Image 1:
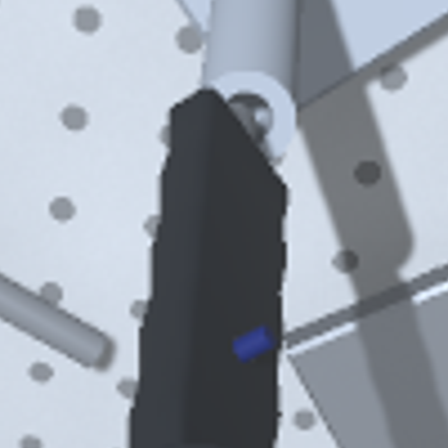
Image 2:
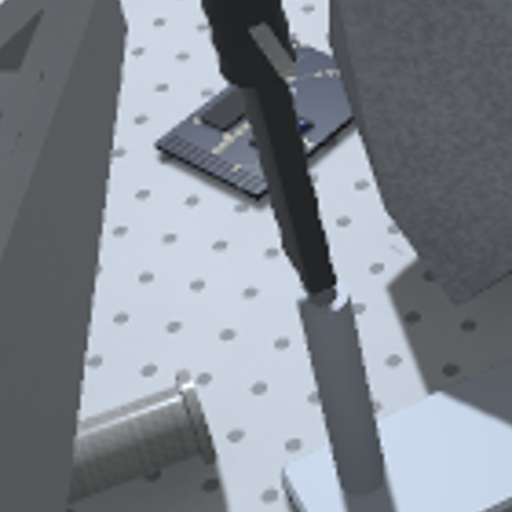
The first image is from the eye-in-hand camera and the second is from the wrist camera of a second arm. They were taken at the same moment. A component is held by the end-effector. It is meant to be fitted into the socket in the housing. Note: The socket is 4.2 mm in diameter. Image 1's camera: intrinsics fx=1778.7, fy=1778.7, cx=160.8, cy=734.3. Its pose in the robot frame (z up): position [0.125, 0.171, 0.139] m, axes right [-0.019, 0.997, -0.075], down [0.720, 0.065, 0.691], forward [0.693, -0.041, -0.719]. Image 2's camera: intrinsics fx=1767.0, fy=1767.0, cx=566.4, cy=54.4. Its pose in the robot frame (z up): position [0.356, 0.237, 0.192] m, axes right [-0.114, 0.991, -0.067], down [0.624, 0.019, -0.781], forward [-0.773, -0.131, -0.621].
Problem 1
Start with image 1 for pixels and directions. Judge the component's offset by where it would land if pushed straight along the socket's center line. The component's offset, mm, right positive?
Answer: -1.0 mm
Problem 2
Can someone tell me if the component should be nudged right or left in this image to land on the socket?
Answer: It should be nudged right.
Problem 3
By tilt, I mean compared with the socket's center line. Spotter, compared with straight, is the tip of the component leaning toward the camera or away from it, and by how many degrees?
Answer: Toward the camera, 4°
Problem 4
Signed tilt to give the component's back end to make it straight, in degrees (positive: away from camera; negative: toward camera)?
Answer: -4°
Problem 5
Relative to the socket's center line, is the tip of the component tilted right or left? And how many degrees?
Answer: left, 1°
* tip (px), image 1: [232, 123]
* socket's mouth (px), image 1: [245, 120]
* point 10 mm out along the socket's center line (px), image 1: [240, 181]
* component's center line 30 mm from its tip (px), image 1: [212, 364]
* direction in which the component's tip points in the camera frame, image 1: [0.07, -0.74, 0.66]
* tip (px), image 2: [315, 285]
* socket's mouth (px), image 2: [322, 295]
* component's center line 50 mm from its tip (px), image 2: [248, 27]
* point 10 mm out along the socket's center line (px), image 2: [312, 245]
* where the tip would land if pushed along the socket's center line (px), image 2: [316, 292]
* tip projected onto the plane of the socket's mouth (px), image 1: [233, 114]
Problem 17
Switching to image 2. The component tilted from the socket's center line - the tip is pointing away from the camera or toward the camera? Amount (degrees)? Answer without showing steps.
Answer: away, 4°
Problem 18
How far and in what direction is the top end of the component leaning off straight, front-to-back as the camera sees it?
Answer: 4° toward the camera
